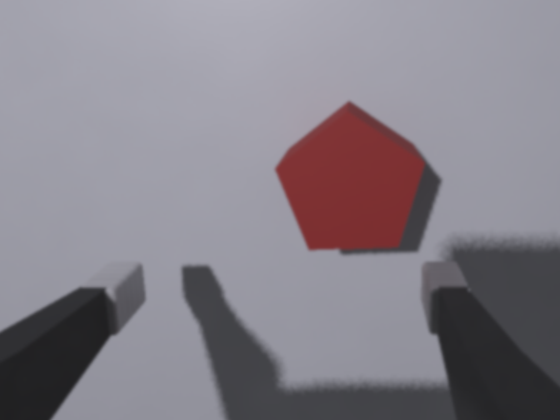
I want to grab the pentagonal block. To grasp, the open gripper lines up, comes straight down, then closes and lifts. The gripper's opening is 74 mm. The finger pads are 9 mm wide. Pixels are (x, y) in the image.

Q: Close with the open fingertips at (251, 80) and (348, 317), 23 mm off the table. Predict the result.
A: It's held firmly, and lifts cleanly.
